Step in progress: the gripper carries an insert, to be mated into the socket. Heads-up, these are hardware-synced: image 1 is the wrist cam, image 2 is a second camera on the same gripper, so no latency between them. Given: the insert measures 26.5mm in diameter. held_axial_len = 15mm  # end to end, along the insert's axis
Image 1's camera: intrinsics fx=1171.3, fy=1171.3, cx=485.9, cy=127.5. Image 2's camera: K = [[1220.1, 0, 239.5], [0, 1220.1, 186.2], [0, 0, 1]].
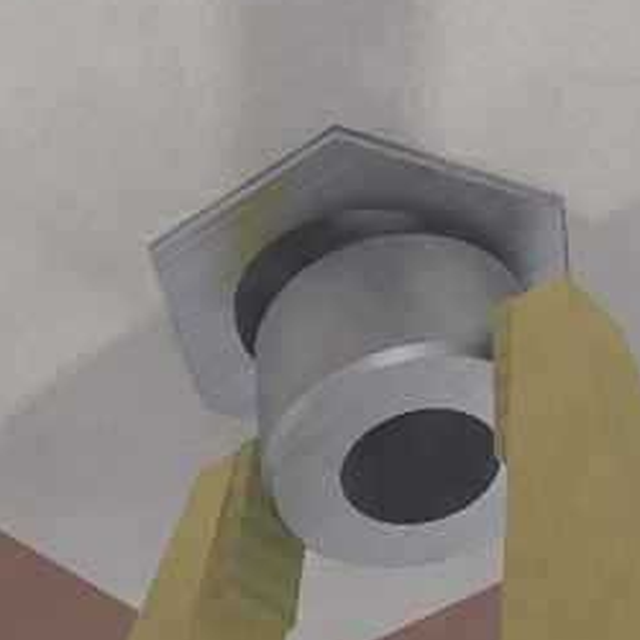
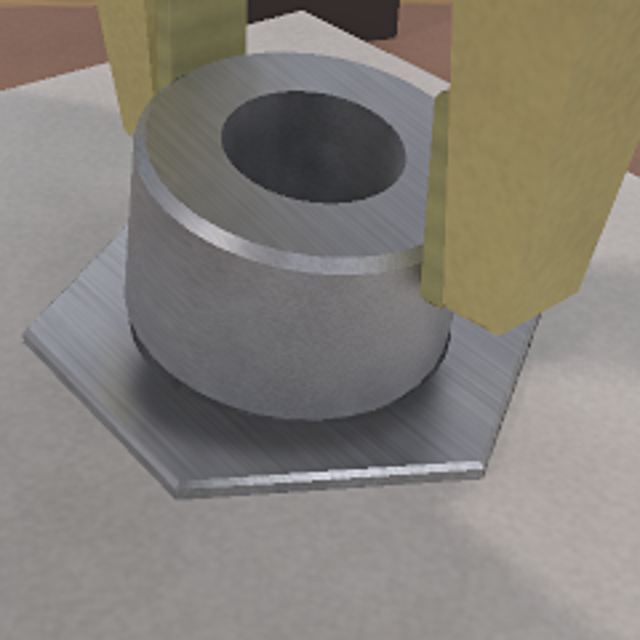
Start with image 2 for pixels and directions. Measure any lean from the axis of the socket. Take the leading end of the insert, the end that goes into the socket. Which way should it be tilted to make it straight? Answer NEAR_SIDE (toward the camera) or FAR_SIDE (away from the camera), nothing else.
NEAR_SIDE

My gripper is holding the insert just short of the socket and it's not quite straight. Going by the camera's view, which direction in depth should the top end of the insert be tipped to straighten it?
Away from the camera

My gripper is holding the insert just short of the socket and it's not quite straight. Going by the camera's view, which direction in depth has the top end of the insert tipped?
Toward the camera

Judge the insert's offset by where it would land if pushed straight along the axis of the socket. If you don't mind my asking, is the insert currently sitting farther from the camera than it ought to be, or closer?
closer

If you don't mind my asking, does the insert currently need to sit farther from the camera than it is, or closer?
farther

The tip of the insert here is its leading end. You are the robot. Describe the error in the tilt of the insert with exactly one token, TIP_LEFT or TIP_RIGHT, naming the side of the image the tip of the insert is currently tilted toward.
TIP_LEFT
